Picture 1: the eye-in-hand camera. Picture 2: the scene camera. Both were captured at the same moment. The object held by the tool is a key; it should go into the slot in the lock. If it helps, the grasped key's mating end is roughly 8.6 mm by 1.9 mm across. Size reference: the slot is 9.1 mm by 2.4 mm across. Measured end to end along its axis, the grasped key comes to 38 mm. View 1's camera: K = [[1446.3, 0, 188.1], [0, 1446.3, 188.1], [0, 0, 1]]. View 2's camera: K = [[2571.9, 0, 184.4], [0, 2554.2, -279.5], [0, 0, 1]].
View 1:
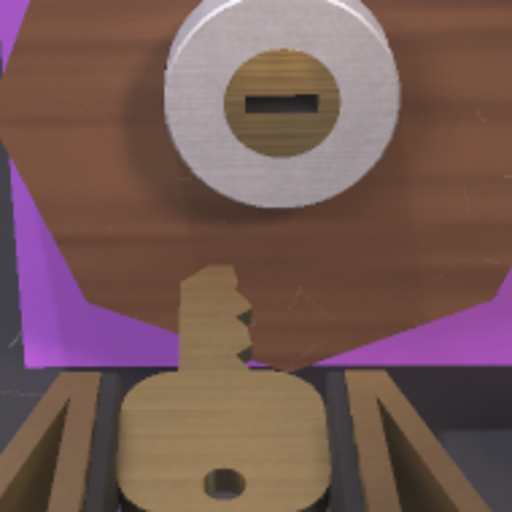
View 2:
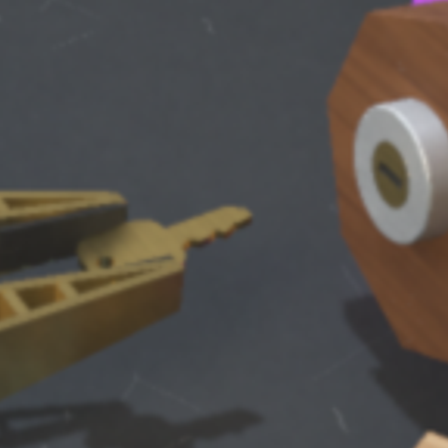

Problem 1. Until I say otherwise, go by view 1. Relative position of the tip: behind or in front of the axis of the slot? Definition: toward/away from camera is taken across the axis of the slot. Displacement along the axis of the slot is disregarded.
Behind
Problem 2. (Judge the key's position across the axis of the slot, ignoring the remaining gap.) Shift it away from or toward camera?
Toward
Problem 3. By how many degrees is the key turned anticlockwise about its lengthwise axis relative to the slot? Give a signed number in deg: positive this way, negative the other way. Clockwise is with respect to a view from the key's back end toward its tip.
0
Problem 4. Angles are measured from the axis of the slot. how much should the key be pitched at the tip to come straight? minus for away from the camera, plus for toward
-8°
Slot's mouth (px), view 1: (282, 104)
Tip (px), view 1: (220, 272)
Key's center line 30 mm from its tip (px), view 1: (223, 467)
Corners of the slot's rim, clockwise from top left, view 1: (245, 95), (318, 94), (318, 112), (245, 113)
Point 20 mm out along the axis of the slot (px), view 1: (289, 169)
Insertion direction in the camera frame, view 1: [0.02, -0.42, 0.91]
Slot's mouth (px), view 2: (390, 174)
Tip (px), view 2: (249, 216)
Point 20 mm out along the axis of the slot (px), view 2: (308, 192)
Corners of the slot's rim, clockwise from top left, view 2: (379, 159), (402, 180), (401, 190), (378, 169)
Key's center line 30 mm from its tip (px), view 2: (121, 262)
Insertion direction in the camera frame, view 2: [0.88, -0.10, 0.46]
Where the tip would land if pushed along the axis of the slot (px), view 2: (367, 190)
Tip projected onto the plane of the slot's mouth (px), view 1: (219, 165)
